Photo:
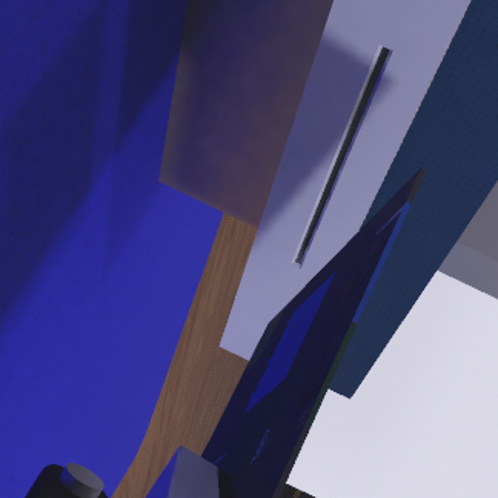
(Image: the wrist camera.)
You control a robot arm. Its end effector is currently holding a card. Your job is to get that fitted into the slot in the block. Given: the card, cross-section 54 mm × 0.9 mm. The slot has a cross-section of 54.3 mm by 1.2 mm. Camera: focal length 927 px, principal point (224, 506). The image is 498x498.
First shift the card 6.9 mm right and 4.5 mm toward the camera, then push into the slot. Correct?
Not yet. That move goes the wrong way. Turn the card 14° counterclockwise, as seen from its rear end. Move the card 6.9 mm left and 4.5 mm toward the camera. Then slide it straight in.
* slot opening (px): (334, 173)
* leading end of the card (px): (336, 257)
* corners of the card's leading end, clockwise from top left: (416, 171), (421, 175), (274, 322), (271, 319)
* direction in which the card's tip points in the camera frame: [0.39, -0.82, 0.42]
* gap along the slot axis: 13.0 mm
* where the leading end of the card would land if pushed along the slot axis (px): (360, 206)
